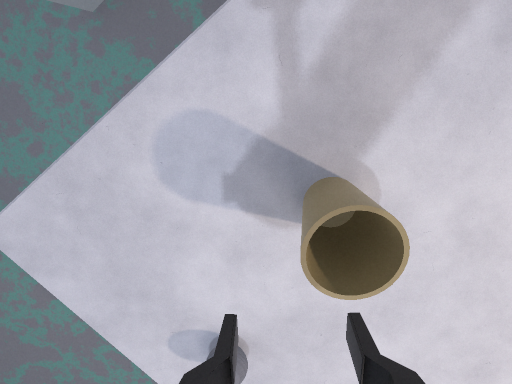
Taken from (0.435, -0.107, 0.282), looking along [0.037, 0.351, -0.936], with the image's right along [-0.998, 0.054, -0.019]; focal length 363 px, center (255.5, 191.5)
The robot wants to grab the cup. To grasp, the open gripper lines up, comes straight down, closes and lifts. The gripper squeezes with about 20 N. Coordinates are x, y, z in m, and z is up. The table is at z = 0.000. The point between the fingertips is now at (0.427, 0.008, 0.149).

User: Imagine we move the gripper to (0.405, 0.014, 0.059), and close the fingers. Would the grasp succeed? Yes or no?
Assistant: Yes

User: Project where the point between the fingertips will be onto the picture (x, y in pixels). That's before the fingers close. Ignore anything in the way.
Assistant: (315, 241)

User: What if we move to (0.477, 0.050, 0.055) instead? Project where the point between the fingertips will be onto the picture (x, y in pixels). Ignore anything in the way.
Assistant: (217, 285)

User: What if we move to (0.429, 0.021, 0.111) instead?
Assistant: (285, 297)

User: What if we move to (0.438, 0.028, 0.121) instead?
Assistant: (268, 321)
